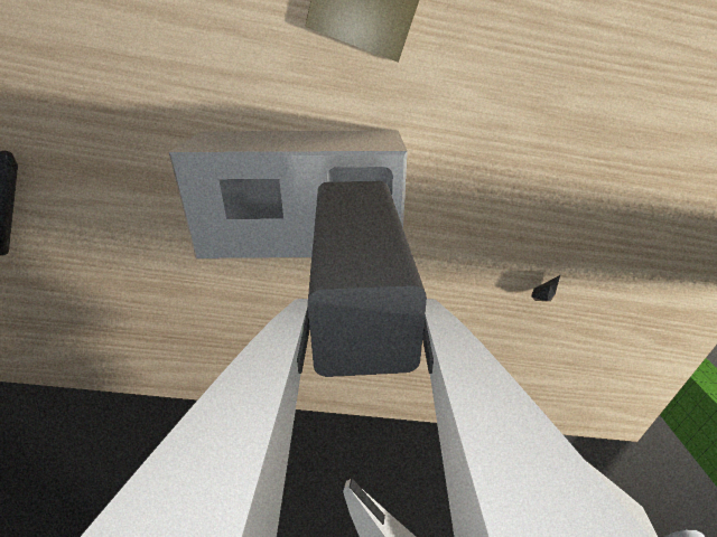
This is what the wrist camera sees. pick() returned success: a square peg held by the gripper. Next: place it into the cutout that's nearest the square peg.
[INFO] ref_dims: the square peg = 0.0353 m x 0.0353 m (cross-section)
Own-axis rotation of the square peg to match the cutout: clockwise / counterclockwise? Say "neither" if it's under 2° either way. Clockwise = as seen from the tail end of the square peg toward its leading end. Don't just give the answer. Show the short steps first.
Across its leading end, its midline runs from (319, 215) to (388, 214)
Matched to the cutout, that would run from (319, 215) to (388, 214)
So it's rolled about 0°
Answer: neither

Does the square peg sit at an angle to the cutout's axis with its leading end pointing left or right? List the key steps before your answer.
Leading end at (353, 215)
50 mm back along its center line: (359, 264)
If it were straight, that would be at (353, 263)
The difference has a component of 5.8 px right
At about 2.48 px/mm, that's 5.8 / 2.48 = 2.3 mm
Its tail end leans asin(2.3 / 50) = 3° that way, so its leading end points left
Answer: left

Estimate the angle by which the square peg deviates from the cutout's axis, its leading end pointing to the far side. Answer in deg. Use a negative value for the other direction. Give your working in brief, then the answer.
Leading end at (353, 215)
50 mm back along its center line: (359, 264)
If it were straight, that would be at (353, 263)
The difference has a component of 1.0 px to the far side
At about 2.15 px/mm, that's 1.0 / 2.15 = 0.5 mm
Its tail end leans asin(0.5 / 50) = 1° that way, so its leading end points to the near side
Answer: -1

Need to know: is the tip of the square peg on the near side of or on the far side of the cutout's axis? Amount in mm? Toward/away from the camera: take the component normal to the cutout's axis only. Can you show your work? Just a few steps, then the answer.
Leading end at (353, 215), cutout at (360, 198)
Gap along the axis ≈ 25.3 mm
Pushed straight in, it lands at (353, 197)
Its miss has a component of 1.4 px to the near side
Scale that way ≈ 1.69 px/mm
Offset = 1.4 / 1.69 = 0.8 mm
Answer: near side, 0.8 mm
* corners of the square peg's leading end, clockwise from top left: (316, 182), (389, 180), (387, 244), (321, 246)
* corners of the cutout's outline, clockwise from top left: (326, 167), (393, 166), (391, 227), (329, 228)
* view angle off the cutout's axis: 21°
